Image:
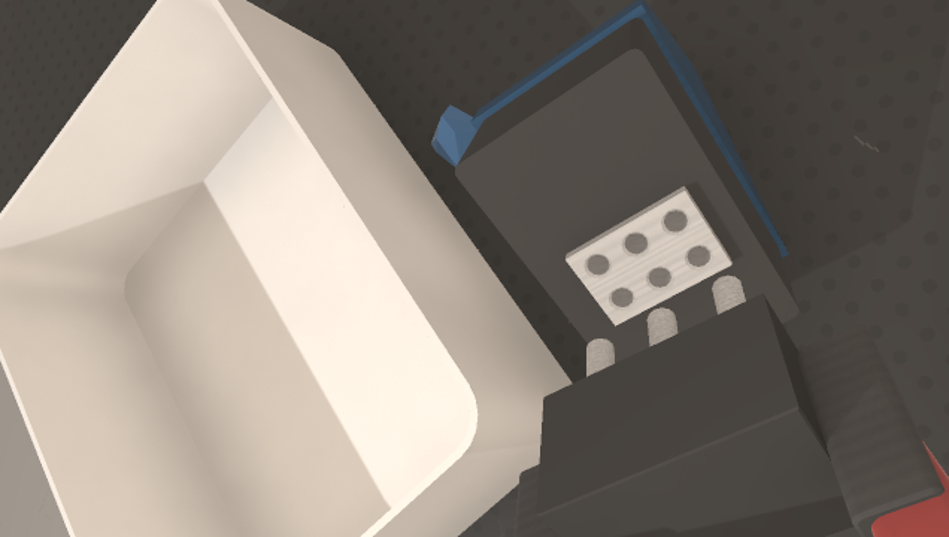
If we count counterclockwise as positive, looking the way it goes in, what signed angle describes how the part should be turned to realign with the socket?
2°
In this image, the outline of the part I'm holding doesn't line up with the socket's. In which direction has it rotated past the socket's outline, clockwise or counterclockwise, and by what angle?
Clockwise, 2°.
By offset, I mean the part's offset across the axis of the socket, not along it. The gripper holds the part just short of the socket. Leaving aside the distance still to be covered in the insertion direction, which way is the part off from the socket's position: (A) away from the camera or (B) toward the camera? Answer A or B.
B
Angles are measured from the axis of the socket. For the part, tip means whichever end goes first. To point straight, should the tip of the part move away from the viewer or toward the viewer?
away
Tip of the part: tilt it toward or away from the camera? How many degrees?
Away, 6°
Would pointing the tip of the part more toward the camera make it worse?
Yes
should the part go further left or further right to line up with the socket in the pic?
further left
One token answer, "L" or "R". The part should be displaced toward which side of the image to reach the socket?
L
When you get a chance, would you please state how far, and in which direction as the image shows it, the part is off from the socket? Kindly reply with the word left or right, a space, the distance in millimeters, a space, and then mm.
right 5.8 mm
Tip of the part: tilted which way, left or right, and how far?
3° to the left
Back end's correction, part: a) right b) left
b
